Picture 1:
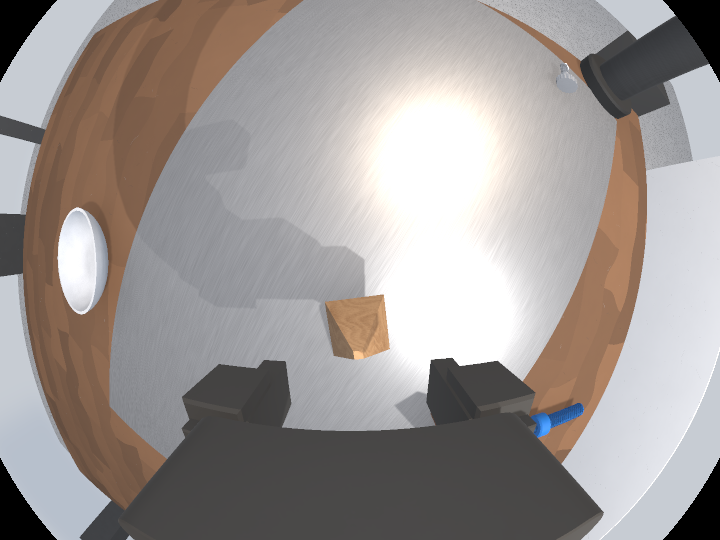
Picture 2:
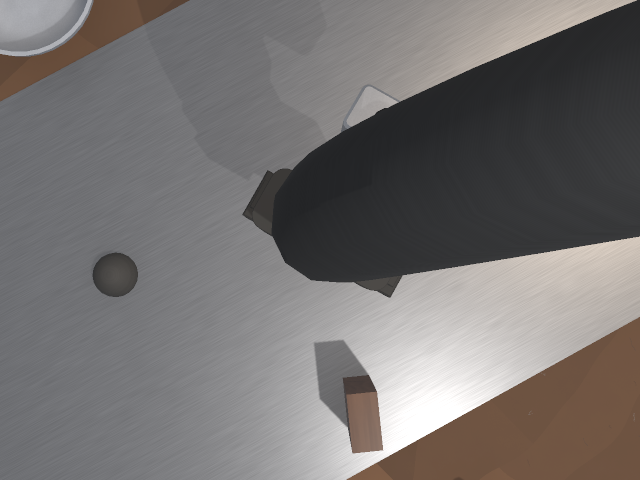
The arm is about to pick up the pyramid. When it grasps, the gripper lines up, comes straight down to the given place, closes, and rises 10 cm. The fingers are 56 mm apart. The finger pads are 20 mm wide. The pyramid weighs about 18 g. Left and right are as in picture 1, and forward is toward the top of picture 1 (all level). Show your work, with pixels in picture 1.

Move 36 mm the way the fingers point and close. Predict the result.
Open fingertips: [305, 348] and [410, 347]
Their height above the table: 41 mm
Way in: clear.
The fingers overlap it by 7 mm from their tips.
Width at the pads: 8 mm
Once gripped, the pads press on it about 20° from head-on.
Weight: about 18 g
Center of mass: [358, 332], 0 mm horizontally from the middle of where it's gripped
The pads can hold that.
Answer: It's held firmly, and lifts cleanly.
